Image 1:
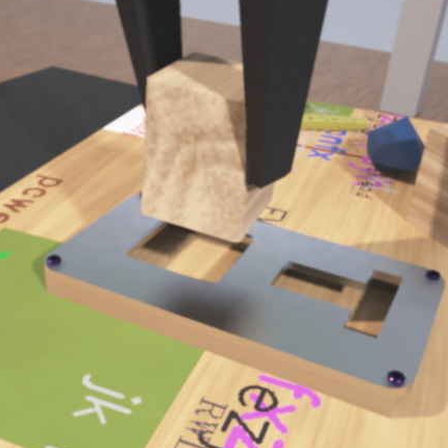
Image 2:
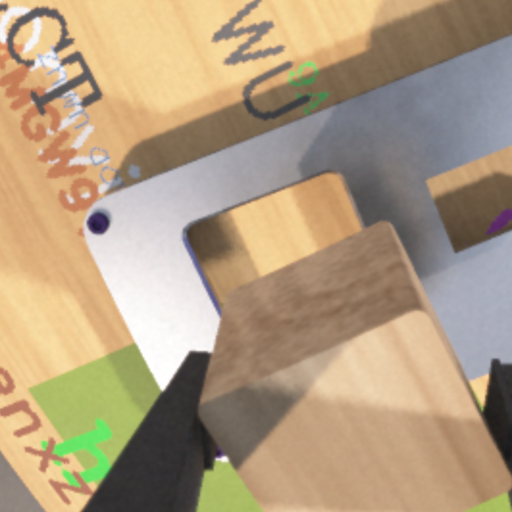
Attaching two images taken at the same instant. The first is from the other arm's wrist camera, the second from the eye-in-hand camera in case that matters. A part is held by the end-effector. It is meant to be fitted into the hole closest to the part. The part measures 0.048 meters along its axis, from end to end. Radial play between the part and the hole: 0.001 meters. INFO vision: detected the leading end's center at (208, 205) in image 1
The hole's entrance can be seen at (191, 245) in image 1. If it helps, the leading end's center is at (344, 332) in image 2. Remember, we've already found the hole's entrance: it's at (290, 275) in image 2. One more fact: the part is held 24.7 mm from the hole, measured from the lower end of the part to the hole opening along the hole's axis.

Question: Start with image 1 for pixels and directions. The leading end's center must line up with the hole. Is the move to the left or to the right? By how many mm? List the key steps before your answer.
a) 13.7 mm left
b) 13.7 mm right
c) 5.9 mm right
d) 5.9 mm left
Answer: Leading end at (208, 205), hole at (191, 245)
Gap along the axis ≈ 24.7 mm
Pushed straight in, it lands at (204, 261)
Its miss has a component of 14.6 px to the right
Scale that way ≈ 2.48 px/mm
Offset = 14.6 / 2.48 = 5.9 mm
Final answer: d
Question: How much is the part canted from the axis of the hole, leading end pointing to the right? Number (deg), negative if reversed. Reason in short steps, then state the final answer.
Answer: Leading end at (208, 205)
30 mm back along its center line: (217, 128)
If it were straight, that would be at (214, 127)
The difference has a component of 3.5 px to the right
At about 2.89 px/mm, that's 3.5 / 2.89 = 1.2 mm
Its rear end leans asin(1.2 / 30) = 2° that way, so its leading end points to the left
Final answer: -2
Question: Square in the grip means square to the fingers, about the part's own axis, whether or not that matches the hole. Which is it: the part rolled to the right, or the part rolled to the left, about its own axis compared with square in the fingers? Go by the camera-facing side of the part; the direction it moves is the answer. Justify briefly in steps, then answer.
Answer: Across its leading end, its midline runs from (162, 191) to (257, 219)
Square in the fingers, that would run from (178, 184) to (242, 228)
So it's rolled about 29° to the right
Final answer: Right
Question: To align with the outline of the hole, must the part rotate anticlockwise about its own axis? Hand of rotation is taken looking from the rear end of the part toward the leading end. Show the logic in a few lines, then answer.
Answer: Across its leading end, its midline runs from (162, 191) to (257, 219)
Matched to the hole, that would run from (163, 190) to (255, 220)
So it's rolled about 3° anticlockwise
Final answer: No
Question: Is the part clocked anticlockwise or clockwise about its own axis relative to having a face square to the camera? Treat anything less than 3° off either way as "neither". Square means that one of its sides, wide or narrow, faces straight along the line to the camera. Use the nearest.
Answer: Clockwise
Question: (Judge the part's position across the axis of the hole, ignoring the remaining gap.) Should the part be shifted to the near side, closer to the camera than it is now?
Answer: No
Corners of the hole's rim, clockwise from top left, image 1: (122, 253), (171, 213), (255, 237), (214, 282)
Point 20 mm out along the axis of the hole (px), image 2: (285, 307)
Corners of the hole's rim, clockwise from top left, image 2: (181, 229), (336, 170), (399, 316), (249, 369)
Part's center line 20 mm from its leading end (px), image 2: (350, 374)
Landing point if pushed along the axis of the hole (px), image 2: (344, 290)
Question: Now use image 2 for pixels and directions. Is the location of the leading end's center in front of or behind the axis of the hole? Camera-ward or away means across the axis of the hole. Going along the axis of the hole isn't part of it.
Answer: Behind
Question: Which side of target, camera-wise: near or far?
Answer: Far.
